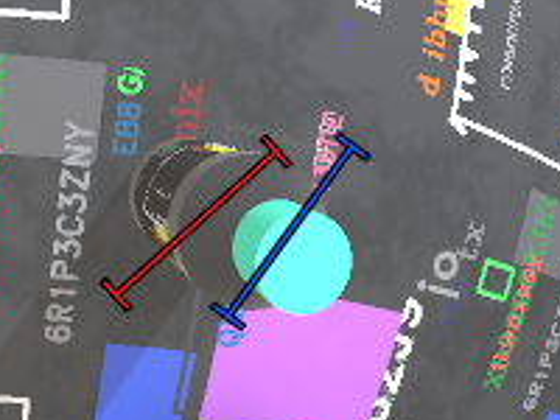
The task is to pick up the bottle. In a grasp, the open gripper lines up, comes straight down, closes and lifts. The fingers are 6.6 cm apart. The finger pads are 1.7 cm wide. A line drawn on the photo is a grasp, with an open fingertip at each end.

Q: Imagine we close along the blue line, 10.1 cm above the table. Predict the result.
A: It's held firmly, and lifts cleanly.
